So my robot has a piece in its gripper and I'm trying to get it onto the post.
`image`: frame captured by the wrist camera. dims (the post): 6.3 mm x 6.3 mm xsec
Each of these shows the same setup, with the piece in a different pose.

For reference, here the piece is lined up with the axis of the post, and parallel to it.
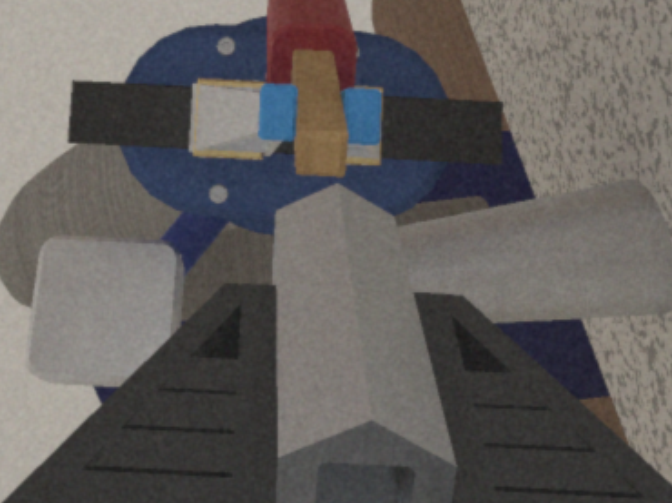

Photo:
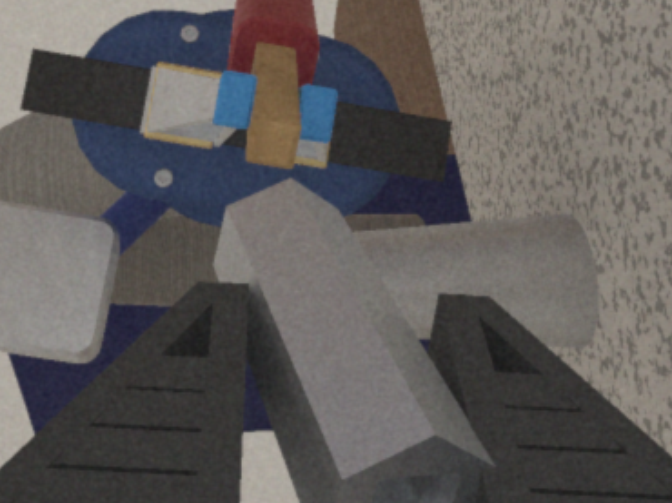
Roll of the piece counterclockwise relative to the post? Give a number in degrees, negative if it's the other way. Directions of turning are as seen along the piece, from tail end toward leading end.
-1.2

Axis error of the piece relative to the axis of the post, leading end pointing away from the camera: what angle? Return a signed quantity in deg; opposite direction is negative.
-5.1

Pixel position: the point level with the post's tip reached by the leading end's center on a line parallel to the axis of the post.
(274,138)

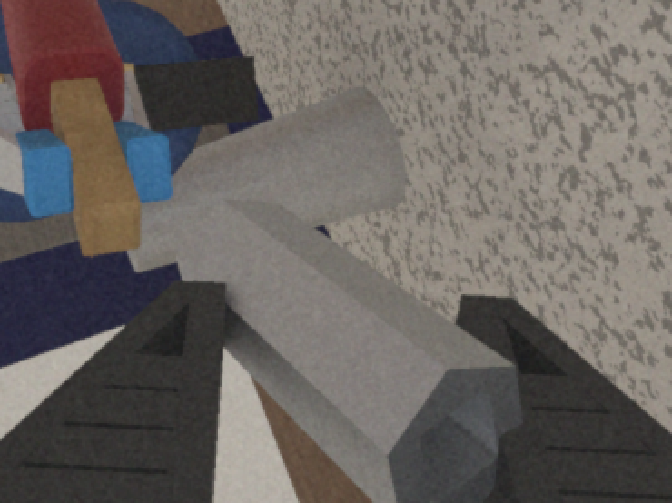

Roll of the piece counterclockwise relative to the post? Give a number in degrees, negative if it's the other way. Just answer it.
12.1

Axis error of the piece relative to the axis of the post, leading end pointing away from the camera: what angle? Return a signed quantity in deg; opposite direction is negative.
6.3

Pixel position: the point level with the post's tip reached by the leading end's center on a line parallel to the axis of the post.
(215,217)
